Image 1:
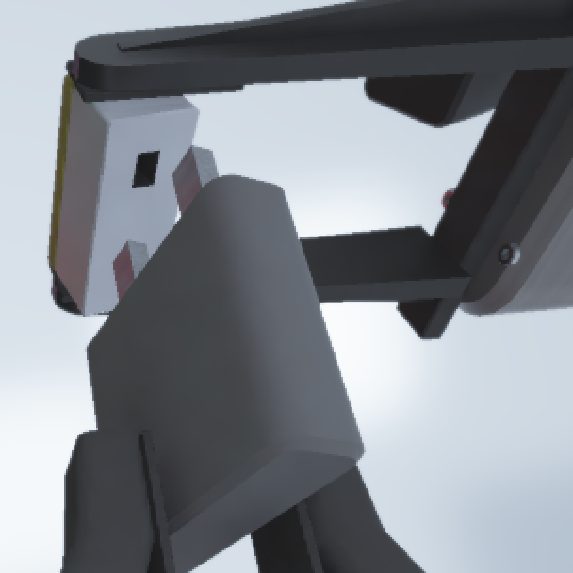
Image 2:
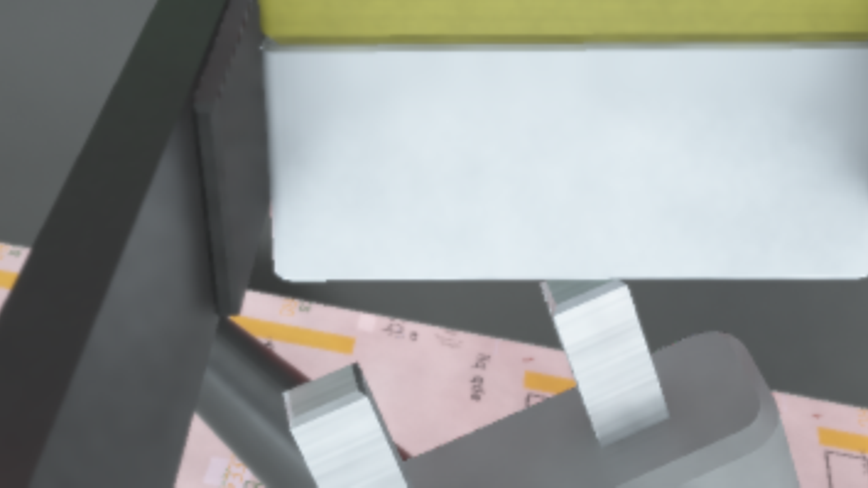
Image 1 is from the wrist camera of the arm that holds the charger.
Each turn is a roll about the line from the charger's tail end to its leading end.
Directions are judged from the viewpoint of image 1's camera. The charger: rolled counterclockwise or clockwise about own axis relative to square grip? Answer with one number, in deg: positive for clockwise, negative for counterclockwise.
15.6

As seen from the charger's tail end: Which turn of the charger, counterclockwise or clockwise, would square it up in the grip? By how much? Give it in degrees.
counterclockwise, 15.6°

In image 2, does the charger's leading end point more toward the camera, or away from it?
toward
